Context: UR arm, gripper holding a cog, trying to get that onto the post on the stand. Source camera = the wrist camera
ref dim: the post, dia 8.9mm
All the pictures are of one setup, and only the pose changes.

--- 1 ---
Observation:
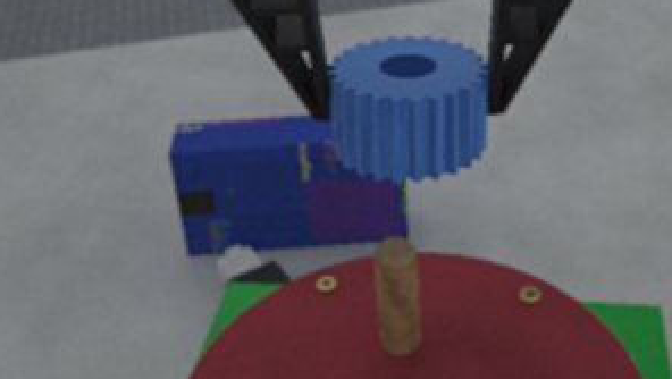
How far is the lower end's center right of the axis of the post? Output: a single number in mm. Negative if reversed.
3.8

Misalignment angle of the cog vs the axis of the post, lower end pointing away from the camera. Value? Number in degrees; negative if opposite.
-4

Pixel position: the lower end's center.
(409, 142)

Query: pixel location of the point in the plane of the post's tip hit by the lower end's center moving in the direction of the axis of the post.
(413, 245)

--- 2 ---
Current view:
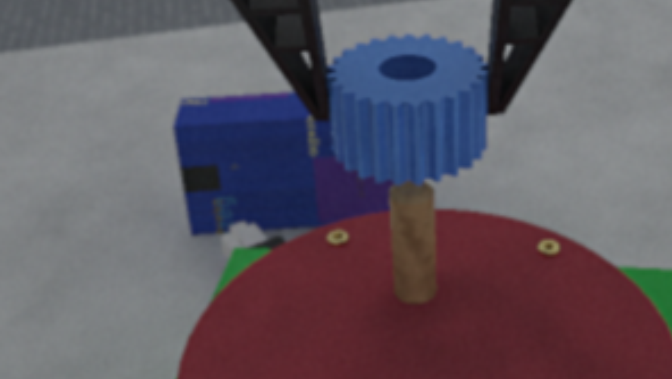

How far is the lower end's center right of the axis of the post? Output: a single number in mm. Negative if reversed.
0.0

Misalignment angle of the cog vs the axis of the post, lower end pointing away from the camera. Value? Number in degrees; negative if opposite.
0

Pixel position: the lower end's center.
(410, 142)

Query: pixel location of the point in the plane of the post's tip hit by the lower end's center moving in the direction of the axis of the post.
(411, 186)

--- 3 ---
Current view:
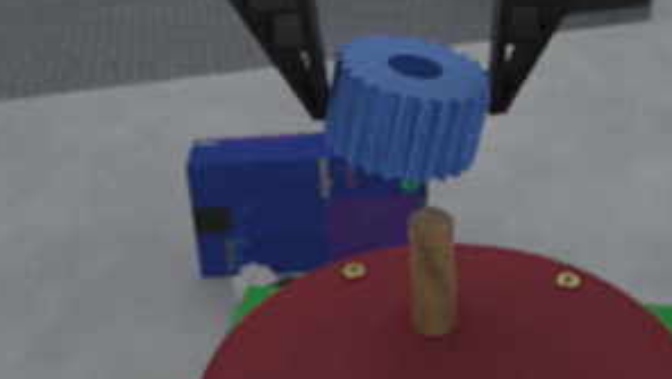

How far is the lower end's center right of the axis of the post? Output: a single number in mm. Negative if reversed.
-5.7

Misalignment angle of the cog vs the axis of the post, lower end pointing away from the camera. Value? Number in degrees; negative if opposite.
0

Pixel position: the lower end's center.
(399, 142)

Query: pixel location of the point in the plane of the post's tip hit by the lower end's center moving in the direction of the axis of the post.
(402, 210)

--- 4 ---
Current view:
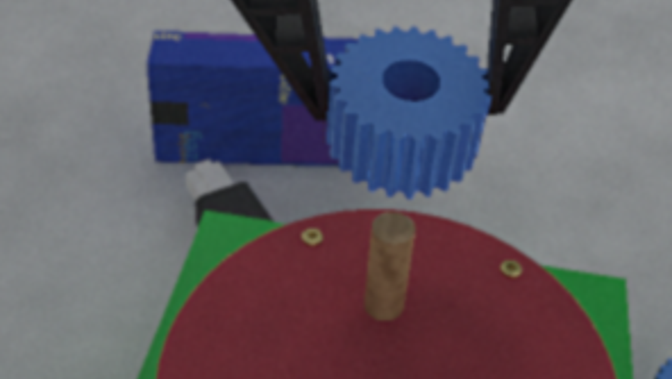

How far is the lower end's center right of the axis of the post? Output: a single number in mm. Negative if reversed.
-0.3

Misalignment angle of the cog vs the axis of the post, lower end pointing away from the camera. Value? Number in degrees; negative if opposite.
8

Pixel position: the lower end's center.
(403, 138)

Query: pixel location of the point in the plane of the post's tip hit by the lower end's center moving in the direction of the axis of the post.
(393, 214)
